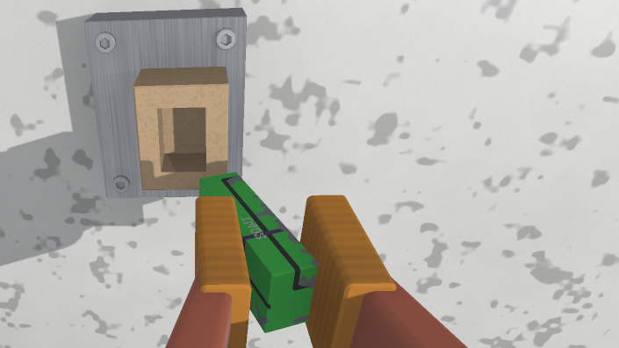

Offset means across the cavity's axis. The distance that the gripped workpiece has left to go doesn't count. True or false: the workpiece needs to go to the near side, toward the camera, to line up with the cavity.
True

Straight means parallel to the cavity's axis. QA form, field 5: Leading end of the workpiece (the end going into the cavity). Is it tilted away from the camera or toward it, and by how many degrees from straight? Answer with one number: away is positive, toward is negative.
-3°

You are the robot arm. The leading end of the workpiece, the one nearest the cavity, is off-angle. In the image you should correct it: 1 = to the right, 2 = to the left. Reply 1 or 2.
1

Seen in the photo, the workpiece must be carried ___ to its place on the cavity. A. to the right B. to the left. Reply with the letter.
B

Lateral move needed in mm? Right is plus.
-9 mm
